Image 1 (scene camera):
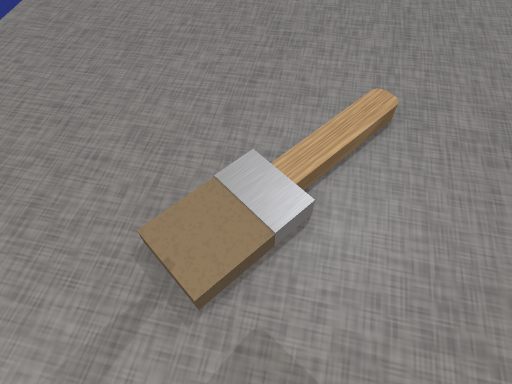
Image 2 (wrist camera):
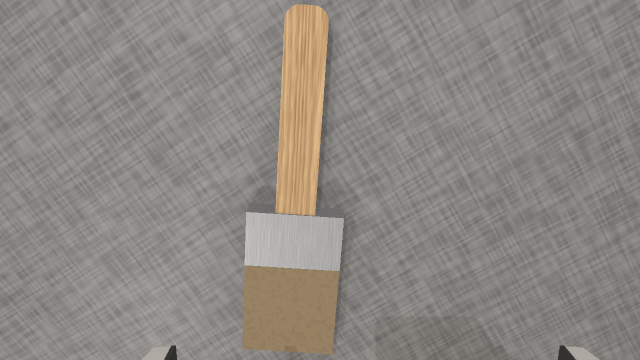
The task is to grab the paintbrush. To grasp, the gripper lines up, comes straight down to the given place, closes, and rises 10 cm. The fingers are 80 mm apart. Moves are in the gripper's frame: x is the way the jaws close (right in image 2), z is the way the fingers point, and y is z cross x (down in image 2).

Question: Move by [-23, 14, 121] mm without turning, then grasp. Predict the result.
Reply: It's held firmly, and lifts cleanly.
